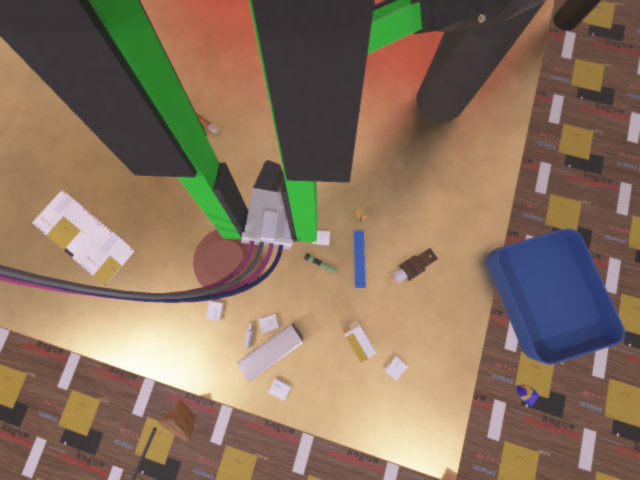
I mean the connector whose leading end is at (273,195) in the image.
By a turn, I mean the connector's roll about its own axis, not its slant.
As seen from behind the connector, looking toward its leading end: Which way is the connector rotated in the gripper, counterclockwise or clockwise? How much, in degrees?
15° clockwise
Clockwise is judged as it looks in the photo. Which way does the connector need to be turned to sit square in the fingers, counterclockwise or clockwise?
Counterclockwise
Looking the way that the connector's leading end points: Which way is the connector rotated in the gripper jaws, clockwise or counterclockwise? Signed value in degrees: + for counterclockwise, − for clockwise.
-15
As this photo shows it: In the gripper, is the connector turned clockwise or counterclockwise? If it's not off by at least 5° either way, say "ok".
Clockwise
